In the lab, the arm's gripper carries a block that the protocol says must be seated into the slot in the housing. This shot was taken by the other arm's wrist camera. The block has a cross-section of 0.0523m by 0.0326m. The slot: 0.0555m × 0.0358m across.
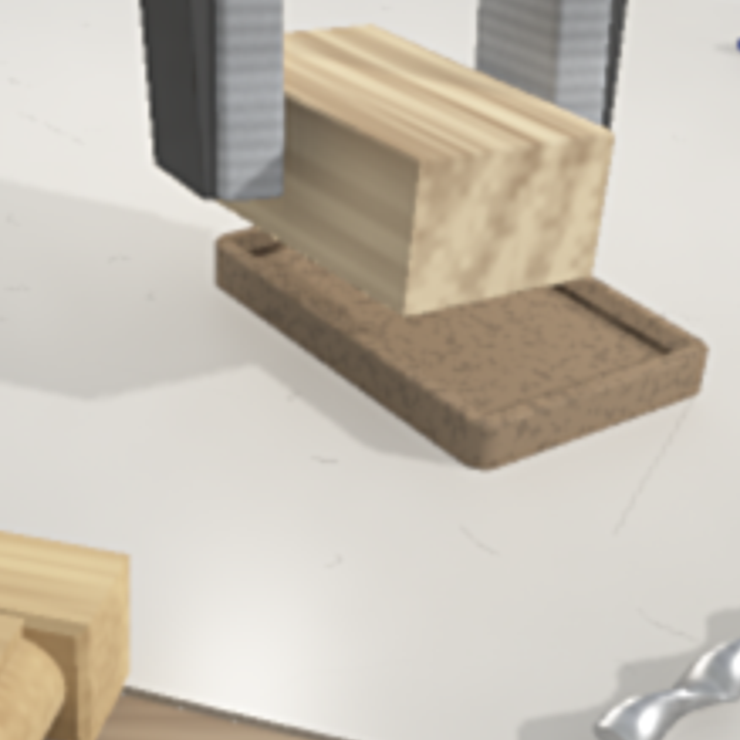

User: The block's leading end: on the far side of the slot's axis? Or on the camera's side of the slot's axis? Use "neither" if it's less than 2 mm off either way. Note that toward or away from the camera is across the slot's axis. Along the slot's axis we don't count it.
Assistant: Camera's side
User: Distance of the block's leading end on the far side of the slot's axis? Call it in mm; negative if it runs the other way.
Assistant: -6
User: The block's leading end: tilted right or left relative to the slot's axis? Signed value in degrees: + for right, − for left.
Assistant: -1
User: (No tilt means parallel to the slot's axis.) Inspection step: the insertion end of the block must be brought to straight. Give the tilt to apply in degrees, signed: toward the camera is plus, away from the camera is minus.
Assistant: -4°
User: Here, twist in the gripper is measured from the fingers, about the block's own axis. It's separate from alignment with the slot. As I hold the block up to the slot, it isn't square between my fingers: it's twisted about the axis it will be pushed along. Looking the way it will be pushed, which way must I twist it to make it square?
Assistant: Clockwise
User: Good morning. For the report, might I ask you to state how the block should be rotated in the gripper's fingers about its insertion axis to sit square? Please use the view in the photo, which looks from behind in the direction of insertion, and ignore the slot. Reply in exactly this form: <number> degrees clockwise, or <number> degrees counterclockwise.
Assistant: 13 degrees clockwise
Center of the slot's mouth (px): [456, 290]
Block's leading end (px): [379, 228]
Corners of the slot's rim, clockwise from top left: [246, 241], [431, 196], [676, 342], [487, 406]
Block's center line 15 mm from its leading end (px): [390, 123]
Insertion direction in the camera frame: [-0.10, 0.81, 0.57]
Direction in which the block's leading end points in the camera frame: [-0.11, 0.85, 0.51]
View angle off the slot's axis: 64°
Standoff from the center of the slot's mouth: 11 mm
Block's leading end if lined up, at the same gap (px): [464, 219]
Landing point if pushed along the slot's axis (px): [373, 301]
